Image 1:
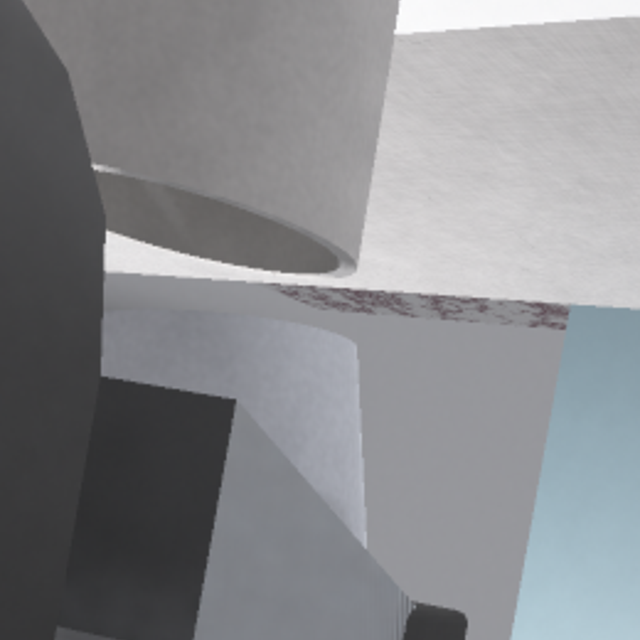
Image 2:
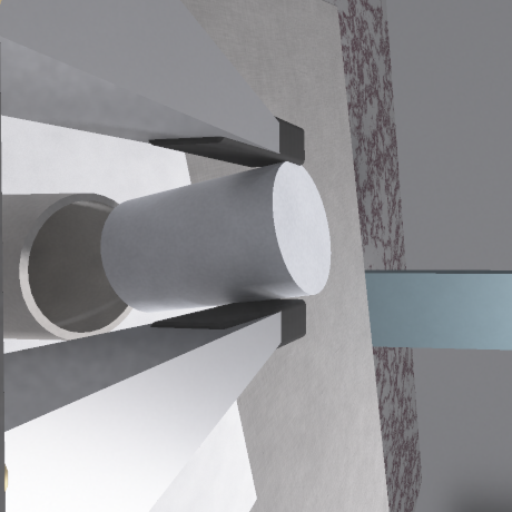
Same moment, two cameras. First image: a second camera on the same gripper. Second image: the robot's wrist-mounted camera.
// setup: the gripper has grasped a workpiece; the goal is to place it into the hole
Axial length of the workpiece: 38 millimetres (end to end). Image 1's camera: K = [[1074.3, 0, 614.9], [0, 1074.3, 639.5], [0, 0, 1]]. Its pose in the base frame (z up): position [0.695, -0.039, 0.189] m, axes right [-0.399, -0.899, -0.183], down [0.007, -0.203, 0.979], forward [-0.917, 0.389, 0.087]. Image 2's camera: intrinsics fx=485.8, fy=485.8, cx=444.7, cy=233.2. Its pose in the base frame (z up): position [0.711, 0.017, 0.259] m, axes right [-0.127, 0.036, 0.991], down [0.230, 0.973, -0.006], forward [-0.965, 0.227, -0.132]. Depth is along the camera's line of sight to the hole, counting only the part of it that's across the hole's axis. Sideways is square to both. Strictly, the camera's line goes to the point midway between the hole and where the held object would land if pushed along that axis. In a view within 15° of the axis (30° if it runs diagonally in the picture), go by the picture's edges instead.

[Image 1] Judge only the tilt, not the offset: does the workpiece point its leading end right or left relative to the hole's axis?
left

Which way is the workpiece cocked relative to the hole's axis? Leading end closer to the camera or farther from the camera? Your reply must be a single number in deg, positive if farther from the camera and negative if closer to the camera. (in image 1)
3.9

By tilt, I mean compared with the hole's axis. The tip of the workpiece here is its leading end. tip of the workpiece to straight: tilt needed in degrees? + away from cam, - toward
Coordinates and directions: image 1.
-3.9°

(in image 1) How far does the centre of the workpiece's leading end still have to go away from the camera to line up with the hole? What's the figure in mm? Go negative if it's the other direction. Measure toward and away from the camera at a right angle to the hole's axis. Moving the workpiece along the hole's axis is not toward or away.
-3.6

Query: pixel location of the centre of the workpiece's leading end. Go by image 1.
(220, 339)

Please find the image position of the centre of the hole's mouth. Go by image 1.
(182, 225)

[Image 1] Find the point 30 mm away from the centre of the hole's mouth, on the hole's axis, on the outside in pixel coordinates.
(136, 541)

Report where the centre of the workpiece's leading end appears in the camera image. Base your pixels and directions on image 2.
(147, 255)

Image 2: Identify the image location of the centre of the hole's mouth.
(92, 266)

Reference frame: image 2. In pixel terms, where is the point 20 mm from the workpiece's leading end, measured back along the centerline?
(228, 241)

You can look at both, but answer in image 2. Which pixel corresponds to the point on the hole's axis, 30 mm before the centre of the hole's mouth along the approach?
(217, 266)

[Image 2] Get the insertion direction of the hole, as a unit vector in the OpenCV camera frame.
[-0.99, 0.01, 0.13]

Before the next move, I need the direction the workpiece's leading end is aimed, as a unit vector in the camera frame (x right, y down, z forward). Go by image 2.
[-0.98, 0.17, 0.11]

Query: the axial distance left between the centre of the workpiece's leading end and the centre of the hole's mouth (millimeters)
9.0

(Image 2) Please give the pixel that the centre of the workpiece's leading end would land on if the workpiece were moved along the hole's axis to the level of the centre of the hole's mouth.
(112, 255)

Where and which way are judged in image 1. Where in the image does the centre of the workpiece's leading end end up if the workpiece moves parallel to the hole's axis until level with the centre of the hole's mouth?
(234, 247)

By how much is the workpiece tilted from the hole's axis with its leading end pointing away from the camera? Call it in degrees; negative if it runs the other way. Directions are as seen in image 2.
-0.9
